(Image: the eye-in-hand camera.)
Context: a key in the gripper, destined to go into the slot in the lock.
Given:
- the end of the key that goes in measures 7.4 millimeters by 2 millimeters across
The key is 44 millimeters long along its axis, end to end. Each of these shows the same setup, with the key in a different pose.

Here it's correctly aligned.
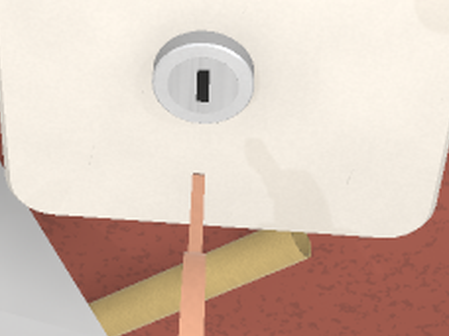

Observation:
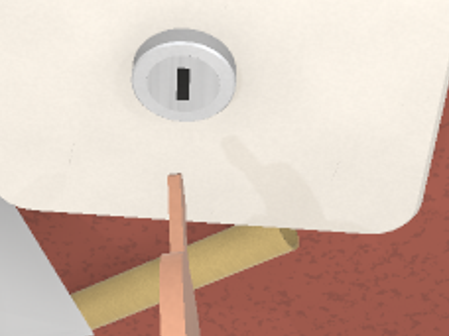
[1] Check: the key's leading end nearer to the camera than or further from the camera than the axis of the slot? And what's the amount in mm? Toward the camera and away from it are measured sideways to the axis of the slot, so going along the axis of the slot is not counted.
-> Further, 2 mm

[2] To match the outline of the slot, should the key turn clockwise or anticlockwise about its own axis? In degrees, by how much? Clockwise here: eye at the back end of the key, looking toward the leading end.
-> Clockwise, 9°

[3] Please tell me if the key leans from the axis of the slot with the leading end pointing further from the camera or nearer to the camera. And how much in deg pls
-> Further, 3°
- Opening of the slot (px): [183, 84]

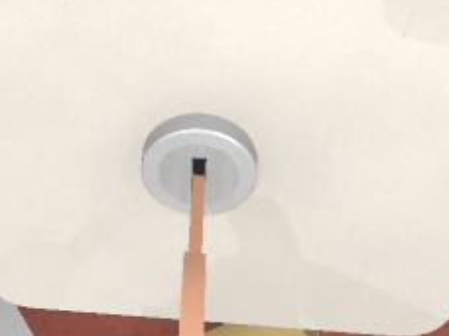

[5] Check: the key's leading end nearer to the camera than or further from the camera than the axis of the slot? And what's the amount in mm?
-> 0 mm

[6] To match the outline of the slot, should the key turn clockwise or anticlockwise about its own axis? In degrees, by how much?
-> 0°

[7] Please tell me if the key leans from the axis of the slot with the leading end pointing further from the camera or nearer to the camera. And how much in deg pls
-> 0°
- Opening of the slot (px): [198, 175]

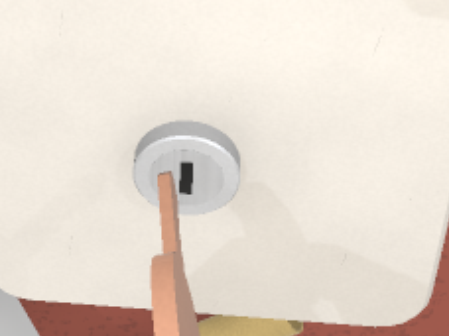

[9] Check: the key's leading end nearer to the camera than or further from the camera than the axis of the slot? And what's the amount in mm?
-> Nearer, 9 mm

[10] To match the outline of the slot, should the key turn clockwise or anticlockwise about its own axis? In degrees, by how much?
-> Clockwise, 13°

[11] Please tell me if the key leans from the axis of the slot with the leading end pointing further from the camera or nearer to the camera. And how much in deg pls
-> 0°
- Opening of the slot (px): [186, 178]

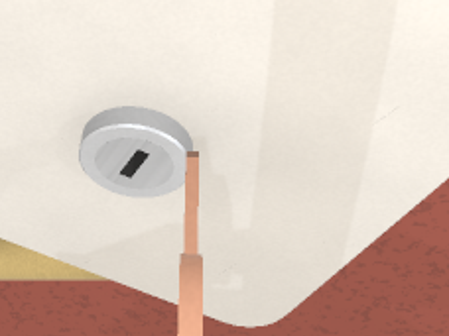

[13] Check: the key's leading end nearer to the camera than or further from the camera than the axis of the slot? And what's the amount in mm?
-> Nearer, 8 mm

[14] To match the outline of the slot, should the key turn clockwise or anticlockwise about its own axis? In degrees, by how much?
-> Clockwise, 26°

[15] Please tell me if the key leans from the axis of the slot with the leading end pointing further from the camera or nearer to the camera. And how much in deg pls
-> Nearer, 2°
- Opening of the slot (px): [134, 163]

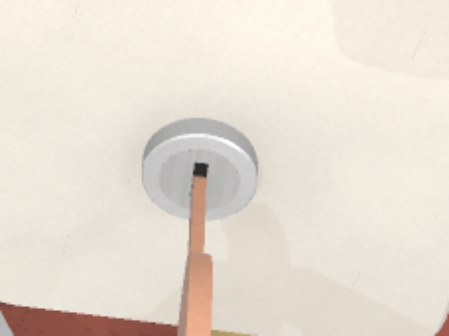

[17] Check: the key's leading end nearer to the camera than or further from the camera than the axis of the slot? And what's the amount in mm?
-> 0 mm

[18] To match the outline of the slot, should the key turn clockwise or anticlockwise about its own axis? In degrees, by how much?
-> 0°

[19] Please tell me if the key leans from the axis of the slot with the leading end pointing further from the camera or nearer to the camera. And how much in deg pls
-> 0°
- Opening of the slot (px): [199, 180]

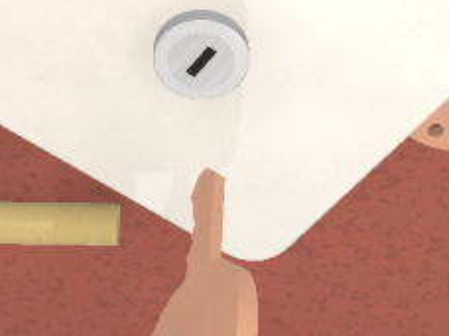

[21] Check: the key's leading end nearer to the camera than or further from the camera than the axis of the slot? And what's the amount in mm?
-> Nearer, 2 mm

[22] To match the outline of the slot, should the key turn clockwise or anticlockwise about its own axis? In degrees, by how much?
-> Clockwise, 4°

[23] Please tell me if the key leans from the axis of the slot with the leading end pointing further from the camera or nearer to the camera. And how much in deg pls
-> Nearer, 5°
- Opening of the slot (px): [201, 61]

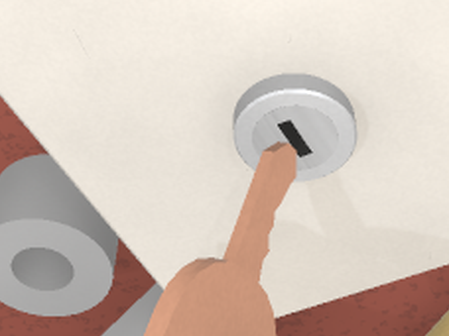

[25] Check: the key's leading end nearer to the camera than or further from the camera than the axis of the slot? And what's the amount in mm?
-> Nearer, 3 mm

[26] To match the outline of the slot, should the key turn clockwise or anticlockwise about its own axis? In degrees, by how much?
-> Anticlockwise, 1°

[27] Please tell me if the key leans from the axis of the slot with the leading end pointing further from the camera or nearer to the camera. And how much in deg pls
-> Nearer, 23°
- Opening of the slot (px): [294, 138]
